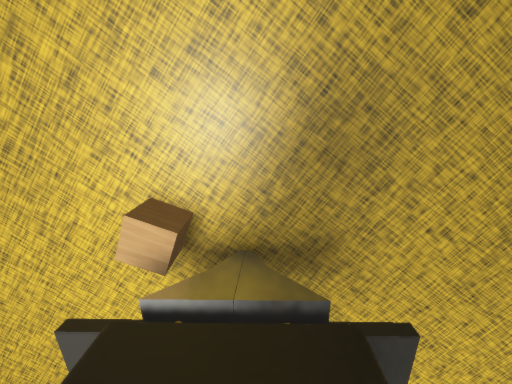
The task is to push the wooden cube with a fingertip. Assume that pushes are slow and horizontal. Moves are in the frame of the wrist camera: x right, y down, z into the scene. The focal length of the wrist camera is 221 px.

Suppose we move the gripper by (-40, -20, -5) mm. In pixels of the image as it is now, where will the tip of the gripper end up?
(173, 226)

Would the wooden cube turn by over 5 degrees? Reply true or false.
true
